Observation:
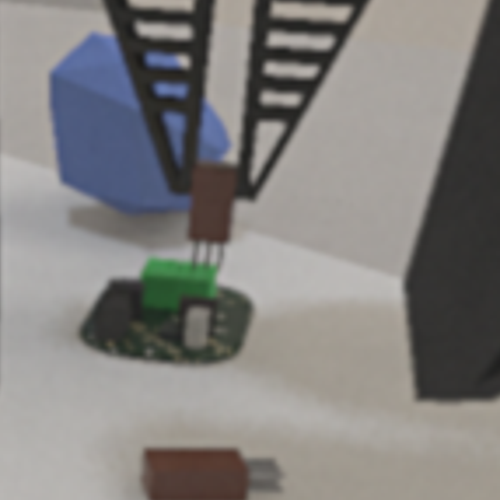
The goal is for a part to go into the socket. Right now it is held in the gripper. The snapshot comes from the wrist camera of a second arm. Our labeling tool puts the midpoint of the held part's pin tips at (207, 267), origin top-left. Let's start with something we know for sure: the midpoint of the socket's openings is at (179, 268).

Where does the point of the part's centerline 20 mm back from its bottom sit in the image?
(216, 170)
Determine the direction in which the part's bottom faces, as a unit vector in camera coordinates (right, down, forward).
[-0.04, 0.90, 0.43]
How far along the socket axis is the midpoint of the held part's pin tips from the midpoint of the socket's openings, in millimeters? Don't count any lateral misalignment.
2.0 mm
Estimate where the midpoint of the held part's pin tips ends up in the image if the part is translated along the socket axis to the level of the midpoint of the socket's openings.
(206, 277)
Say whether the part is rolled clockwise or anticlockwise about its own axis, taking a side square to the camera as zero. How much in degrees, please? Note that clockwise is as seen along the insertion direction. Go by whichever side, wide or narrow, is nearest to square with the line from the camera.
Can't tell exactly from this view: somewhere between 44° clockwise and 13° anticlockwise. A closer look or another angle would help.
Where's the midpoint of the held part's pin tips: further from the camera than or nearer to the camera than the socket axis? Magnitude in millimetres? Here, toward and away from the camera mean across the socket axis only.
Can't tell exactly from this view: probably between 7.0 mm nearer and 4.0 mm further. A closer look or another angle would help.
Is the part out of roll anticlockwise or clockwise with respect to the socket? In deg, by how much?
Hard to tell from this view: probably between 35° clockwise and 21° anticlockwise. A closer look or another angle would help.
